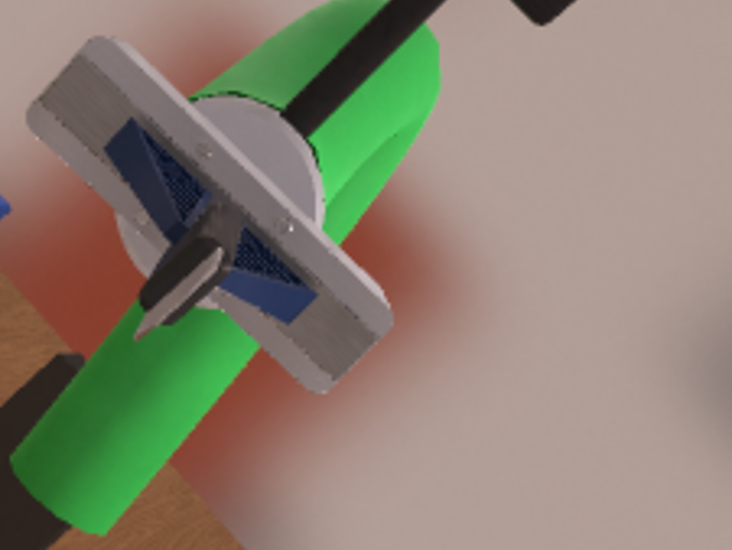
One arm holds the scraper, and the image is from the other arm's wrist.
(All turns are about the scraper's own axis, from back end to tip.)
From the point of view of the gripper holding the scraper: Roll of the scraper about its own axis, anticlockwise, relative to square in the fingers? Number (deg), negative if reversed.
4.0
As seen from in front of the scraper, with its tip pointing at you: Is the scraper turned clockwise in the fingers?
yes
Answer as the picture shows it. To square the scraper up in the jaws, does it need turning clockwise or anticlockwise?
anticlockwise
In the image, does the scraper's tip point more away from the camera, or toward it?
toward
